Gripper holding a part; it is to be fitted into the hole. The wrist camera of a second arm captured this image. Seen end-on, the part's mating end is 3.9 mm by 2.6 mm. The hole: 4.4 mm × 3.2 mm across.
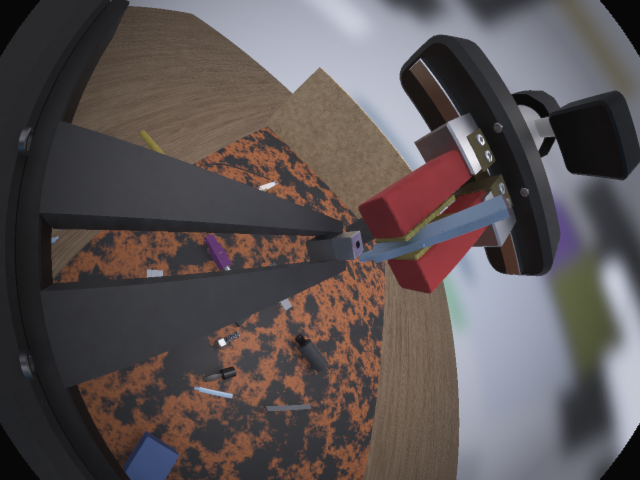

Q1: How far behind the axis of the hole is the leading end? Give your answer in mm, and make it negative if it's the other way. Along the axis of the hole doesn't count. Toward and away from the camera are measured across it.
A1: -10
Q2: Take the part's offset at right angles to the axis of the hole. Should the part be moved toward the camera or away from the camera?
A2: away from the camera
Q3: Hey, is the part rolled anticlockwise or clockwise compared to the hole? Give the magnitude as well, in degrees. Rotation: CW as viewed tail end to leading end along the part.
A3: Hard to tell from this view: probably between 10.0° clockwise and 36.0° anticlockwise. I'd look again from closer, or from another side.
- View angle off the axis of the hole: 67.3°
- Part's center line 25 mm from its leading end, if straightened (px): (426, 254)
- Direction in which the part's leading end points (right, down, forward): [-0.66, 0.30, 0.69]
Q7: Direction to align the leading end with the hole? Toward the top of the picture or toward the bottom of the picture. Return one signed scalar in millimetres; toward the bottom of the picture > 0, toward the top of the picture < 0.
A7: -6
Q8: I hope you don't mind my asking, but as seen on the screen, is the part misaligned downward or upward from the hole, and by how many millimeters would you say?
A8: Downward, 6 mm
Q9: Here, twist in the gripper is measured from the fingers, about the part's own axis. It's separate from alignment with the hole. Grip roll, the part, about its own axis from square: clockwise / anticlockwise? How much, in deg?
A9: Hard to tell from this view: probably between 8.0° clockwise and 39.0° anticlockwise. I'd look again from closer, or from another side.
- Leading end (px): (361, 258)
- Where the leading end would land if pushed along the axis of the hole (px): (349, 259)
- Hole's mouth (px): (358, 244)
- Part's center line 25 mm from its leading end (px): (419, 238)
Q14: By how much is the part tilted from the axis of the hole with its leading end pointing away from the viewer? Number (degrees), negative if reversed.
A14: 13.8
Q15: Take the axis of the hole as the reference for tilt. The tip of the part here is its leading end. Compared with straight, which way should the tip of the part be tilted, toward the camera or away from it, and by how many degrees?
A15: Toward the camera, 13.8°
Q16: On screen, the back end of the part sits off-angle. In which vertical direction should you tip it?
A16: Down
